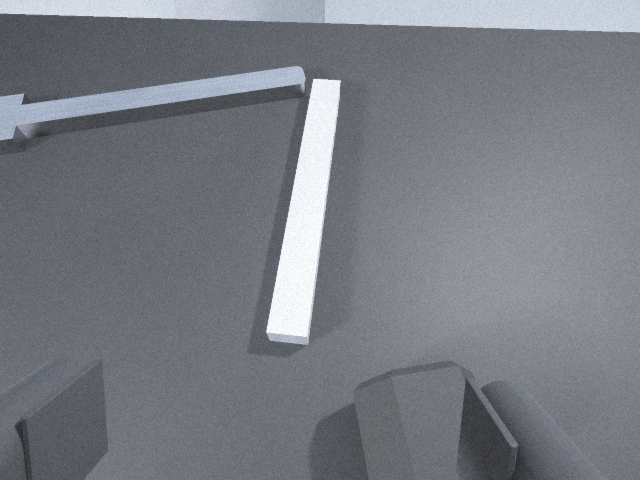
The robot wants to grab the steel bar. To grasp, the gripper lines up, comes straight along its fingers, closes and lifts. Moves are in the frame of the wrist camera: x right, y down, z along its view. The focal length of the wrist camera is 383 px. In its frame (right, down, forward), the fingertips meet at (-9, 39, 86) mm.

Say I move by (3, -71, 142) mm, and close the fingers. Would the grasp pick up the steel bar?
Yes

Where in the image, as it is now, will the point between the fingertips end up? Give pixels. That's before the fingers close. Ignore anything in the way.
(309, 186)

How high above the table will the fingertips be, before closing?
15 mm

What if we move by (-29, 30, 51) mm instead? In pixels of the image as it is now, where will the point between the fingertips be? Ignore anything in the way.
(215, 434)

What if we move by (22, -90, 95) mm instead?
(348, 132)
